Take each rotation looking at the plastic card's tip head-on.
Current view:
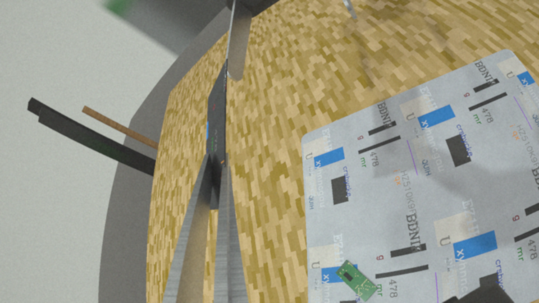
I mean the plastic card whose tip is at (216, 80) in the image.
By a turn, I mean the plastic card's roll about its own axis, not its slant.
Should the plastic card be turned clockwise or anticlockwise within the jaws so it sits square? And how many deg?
clockwise, 18.8°
